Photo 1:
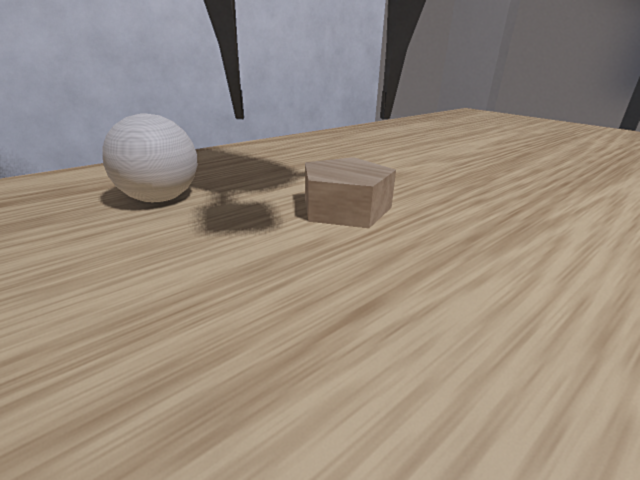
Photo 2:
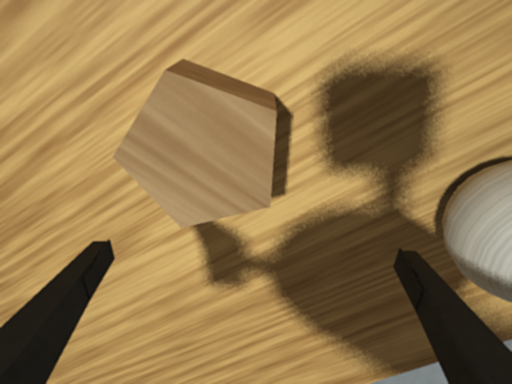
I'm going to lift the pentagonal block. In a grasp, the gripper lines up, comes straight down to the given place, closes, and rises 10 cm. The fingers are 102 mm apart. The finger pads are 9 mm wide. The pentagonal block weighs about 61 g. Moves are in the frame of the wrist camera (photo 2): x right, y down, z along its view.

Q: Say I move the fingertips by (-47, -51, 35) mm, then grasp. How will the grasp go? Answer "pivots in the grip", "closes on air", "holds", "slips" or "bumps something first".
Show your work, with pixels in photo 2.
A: Open fingertips: (45, 126) and (262, 133)
Their height above the table: 9 mm
Way in: a finger hits the pentagonal block at (263, 159).
Answer: bumps something first

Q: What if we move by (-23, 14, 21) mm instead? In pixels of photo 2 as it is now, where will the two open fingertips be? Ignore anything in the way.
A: (81, 272) and (321, 279)

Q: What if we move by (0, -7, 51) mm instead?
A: (156, 218) and (352, 224)

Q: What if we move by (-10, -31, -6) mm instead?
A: (75, 160) and (374, 169)
